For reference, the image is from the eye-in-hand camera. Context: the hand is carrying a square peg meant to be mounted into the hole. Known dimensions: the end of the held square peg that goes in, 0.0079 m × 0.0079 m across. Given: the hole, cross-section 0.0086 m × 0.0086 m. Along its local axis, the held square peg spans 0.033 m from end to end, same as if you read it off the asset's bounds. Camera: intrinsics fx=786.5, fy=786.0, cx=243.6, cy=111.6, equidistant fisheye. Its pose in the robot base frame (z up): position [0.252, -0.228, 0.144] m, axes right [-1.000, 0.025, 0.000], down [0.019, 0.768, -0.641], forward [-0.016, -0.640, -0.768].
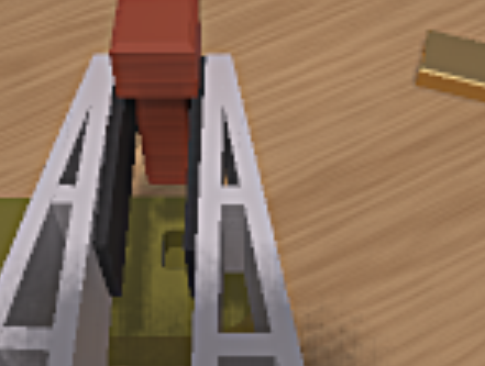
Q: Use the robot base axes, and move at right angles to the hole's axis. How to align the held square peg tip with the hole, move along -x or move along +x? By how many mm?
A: -x, 0.5 mm

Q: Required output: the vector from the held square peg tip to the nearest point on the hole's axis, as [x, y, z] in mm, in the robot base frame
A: [-0.5, 0.8, 0.0]

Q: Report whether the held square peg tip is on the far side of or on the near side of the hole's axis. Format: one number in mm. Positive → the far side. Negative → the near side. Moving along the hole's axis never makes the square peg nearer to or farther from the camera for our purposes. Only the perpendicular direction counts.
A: 0.8

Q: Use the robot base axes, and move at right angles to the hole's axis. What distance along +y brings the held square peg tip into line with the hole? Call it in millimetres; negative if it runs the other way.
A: 0.8

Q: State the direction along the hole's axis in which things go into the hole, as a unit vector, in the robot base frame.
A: [0.00, 0.00, -1.00]

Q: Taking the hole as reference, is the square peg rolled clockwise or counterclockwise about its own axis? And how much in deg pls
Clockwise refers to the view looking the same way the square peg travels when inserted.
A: Clockwise, 1 degree

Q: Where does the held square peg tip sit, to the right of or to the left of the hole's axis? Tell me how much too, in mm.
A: Left, 0.4 mm

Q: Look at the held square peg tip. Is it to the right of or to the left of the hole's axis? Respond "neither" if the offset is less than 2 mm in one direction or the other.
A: neither

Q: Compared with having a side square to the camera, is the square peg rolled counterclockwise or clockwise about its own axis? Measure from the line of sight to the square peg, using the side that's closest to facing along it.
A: Clockwise

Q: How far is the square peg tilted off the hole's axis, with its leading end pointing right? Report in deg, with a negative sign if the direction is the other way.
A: 0

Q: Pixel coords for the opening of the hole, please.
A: (184, 248)

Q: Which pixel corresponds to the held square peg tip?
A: (172, 166)

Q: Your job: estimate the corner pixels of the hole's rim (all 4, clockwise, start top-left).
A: (162, 229), (207, 228), (207, 268), (161, 268)

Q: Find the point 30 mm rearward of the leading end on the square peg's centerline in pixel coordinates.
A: (156, 34)

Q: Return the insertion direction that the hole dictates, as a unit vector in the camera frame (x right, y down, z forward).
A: [0.00, 0.64, 0.77]

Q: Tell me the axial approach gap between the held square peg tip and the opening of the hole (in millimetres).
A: 25.6 mm

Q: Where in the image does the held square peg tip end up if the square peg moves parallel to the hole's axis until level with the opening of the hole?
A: (182, 245)

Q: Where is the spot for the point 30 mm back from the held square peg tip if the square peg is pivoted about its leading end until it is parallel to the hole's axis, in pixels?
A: (156, 34)
